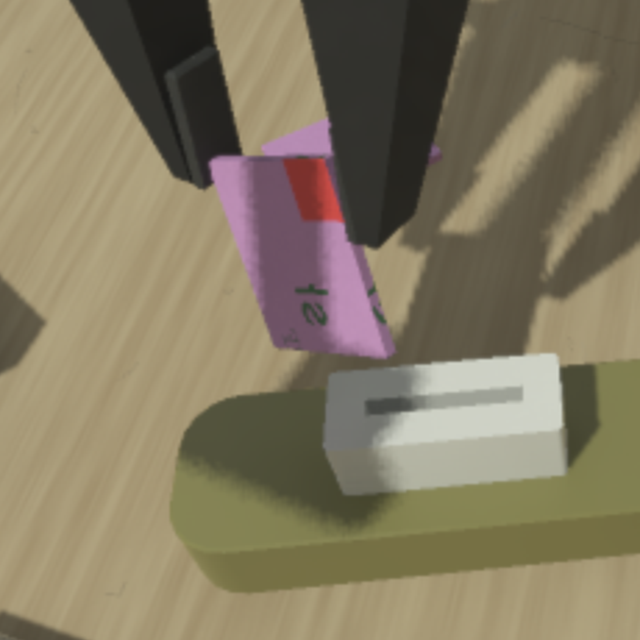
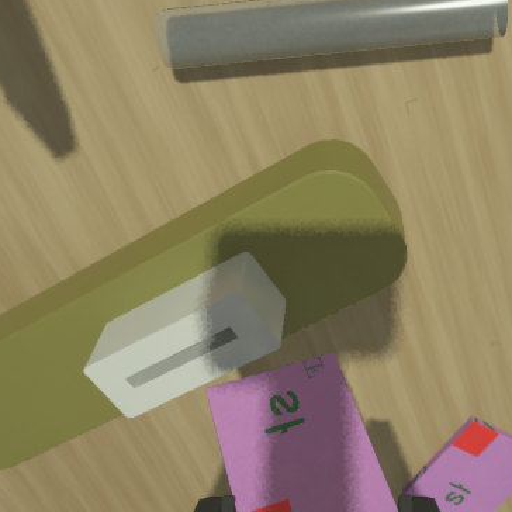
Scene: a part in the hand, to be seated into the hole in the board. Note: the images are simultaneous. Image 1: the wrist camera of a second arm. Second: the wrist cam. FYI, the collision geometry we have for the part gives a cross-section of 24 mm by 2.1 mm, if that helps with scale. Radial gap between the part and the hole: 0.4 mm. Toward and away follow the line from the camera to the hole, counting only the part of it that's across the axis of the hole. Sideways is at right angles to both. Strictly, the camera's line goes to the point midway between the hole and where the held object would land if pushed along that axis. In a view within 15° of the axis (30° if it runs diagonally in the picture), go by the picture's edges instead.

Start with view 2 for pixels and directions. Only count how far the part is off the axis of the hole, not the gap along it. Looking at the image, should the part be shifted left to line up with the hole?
Yes
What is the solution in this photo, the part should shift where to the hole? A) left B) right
A
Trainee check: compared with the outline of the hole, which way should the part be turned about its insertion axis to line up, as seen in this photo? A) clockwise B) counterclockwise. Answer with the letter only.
B
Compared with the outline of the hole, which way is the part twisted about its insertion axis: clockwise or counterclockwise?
It's twisted clockwise.
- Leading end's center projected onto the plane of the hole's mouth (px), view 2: [274, 351]
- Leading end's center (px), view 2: [271, 372]
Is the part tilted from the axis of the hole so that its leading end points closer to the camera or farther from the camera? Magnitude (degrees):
Closer, 15 degrees
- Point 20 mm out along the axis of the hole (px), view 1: [423, 323]
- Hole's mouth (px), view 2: [180, 358]
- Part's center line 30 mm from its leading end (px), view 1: [272, 170]
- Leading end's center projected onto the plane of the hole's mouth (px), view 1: [341, 370]
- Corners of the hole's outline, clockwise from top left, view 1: [364, 400], [522, 385], [523, 401], [363, 415]
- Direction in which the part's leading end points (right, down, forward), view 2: [-0.33, -0.68, 0.65]
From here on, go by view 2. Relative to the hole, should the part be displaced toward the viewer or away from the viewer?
Away from the viewer
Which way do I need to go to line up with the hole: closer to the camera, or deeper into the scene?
Deeper into the scene.
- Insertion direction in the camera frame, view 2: [0.02, -0.43, 0.90]
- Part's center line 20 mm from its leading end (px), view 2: [306, 478]
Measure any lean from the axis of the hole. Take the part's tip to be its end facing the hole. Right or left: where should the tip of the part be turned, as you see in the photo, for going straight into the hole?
right
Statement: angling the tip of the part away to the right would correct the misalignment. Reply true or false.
true
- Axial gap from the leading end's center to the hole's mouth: 5.5 mm
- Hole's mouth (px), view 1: [443, 400]
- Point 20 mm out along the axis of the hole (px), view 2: [154, 440]
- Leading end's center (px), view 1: [333, 350]
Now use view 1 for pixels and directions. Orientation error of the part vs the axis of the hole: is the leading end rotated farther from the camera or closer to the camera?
Closer
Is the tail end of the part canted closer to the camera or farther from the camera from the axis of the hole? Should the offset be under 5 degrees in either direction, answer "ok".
Farther
